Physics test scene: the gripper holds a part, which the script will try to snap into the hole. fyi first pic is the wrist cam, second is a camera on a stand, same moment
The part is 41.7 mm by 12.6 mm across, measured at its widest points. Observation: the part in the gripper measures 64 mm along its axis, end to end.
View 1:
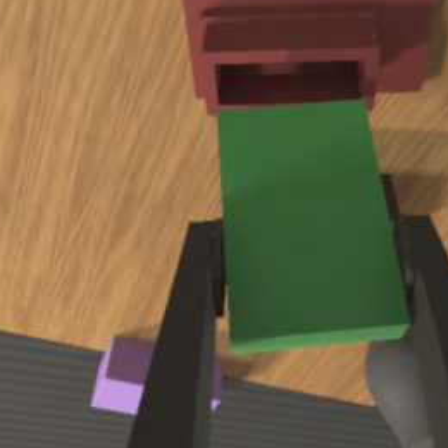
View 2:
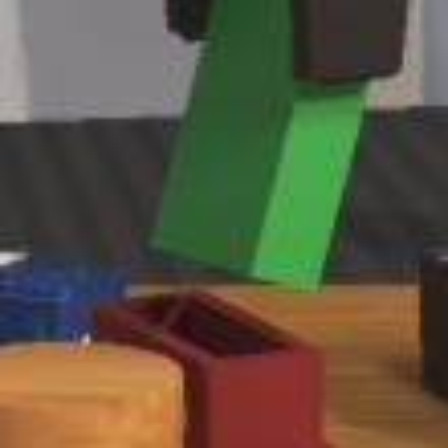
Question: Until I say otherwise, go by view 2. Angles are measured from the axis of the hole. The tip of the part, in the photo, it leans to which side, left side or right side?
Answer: left
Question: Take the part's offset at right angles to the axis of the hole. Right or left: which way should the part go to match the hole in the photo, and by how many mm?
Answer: Left, 4.9 mm
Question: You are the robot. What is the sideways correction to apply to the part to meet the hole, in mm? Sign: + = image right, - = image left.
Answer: -4.9 mm
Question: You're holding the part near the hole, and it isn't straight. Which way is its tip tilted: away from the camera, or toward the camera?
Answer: toward
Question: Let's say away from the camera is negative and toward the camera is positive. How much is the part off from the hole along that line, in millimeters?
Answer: -2.0 mm
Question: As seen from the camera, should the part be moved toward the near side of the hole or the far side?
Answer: near
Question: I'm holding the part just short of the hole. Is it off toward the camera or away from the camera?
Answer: It's off away from the camera.
